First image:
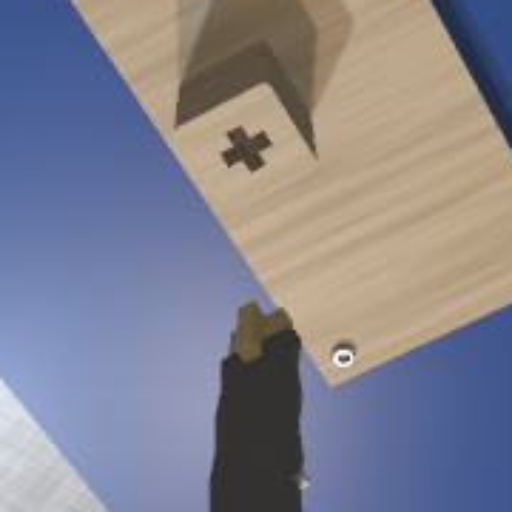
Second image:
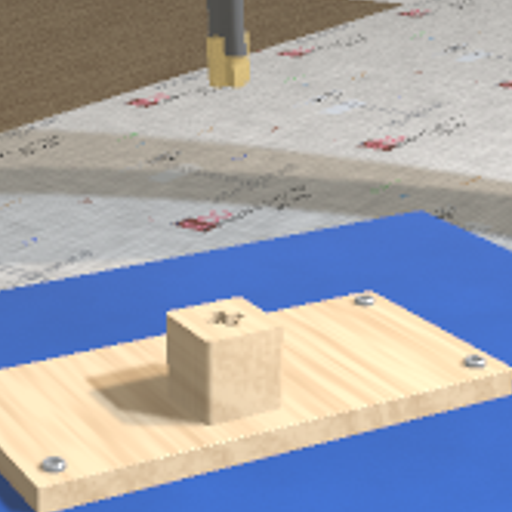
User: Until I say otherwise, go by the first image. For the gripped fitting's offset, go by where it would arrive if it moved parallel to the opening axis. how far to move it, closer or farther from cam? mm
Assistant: closer, 1 mm

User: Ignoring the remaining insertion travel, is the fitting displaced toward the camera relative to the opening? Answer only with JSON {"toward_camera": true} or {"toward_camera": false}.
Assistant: {"toward_camera": false}

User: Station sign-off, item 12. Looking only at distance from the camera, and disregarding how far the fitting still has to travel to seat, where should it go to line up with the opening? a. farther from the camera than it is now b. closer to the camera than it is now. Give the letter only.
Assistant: b

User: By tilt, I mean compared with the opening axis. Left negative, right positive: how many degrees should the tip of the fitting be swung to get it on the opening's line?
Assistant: -2°

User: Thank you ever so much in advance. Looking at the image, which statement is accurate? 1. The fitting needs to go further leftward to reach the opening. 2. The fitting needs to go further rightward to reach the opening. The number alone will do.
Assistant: 1

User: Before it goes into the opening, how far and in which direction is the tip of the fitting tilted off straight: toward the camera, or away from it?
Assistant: 4° away from the camera
